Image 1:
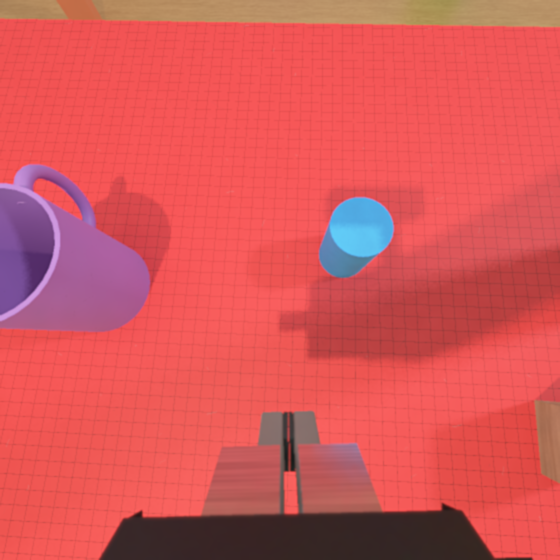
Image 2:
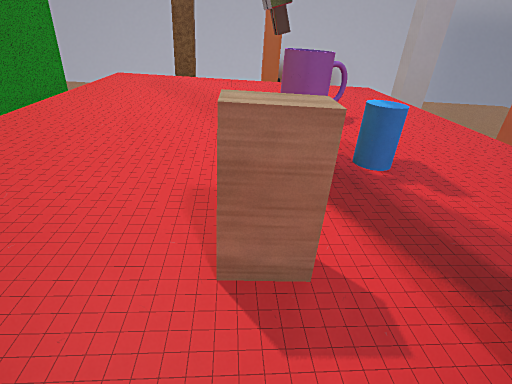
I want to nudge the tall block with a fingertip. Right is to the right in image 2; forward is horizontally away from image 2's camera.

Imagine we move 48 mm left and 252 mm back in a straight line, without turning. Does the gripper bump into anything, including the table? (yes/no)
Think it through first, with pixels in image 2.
Path of the gripper's tip: (282, 33) to (203, 23)
Height above the table: 132 mm to 132 mm
Nothing is in the way.
Answer: no
